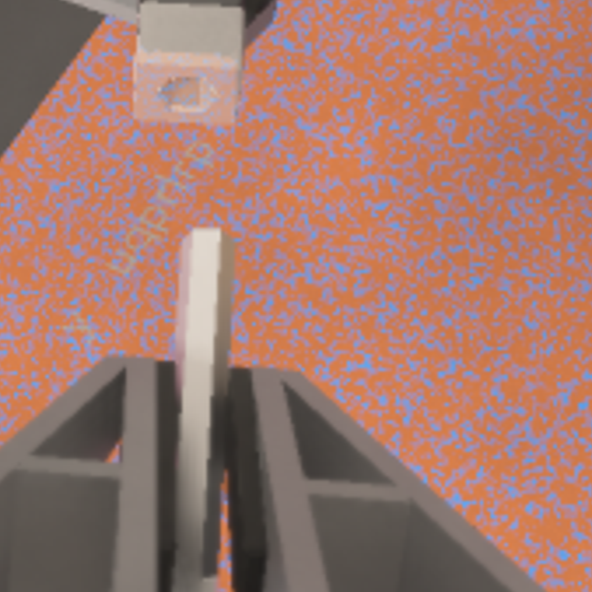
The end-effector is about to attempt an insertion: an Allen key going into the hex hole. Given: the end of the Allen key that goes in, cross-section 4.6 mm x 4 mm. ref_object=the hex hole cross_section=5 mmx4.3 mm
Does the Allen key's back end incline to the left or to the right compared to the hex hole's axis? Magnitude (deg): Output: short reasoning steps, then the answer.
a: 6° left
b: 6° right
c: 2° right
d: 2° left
Tip at [208, 238]
30 mm back along its center line: [189, 572]
If it were straight, that would be at [200, 573]
The difference has a component of 11.2 px to the left
At about 13.0 px/mm, that's 11.2 / 13.0 = 0.9 mm
Its back end leans asin(0.9 / 30) = 2° that way, so its tip points to the right
=> d
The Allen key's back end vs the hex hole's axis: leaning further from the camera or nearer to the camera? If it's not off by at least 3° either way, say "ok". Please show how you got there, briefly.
Tip at [208, 238]
30 mm back along its center line: [189, 572]
If it were straight, that would be at [200, 573]
The difference has a component of 0.5 px nearer to the camera
At about 4.71 px/mm, that's 0.5 / 4.71 = 0.1 mm
Its back end leans asin(0.1 / 30) = 0° that way
=> ok
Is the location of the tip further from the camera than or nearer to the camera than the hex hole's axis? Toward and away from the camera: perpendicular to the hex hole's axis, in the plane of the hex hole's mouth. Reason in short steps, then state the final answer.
Tip at [208, 238], hex hole at [187, 95]
Gap along the axis ≈ 13.8 mm
Pushed straight in, it lands at [212, 102]
Its miss has a component of 6.9 px further from the camera
Scale that way ≈ 6.73 px/mm
Offset = 6.9 / 6.73 = 1.0 mm
=> further
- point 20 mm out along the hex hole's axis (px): [180, 296]
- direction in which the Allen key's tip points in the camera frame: [0.08, -0.90, 0.44]
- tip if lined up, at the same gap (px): [182, 231]
